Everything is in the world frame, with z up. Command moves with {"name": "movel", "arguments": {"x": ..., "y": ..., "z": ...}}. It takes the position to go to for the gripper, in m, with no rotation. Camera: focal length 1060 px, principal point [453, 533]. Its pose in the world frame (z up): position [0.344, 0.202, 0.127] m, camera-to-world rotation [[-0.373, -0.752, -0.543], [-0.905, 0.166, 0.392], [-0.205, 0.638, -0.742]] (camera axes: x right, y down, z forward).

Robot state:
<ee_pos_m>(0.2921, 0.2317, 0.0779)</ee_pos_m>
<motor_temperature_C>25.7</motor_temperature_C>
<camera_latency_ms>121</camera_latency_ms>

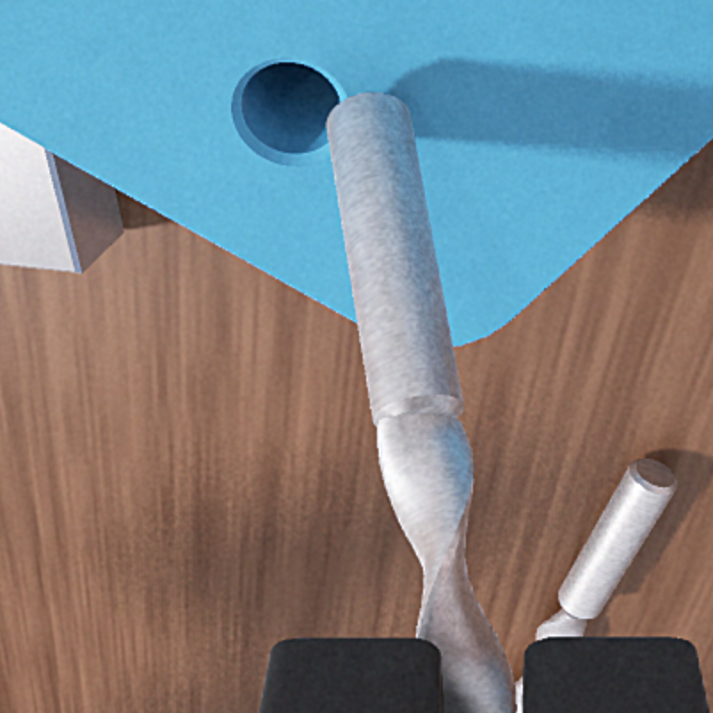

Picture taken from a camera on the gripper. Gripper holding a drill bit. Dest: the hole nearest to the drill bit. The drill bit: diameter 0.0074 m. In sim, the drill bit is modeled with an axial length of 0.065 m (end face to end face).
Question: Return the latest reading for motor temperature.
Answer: 25.7 C
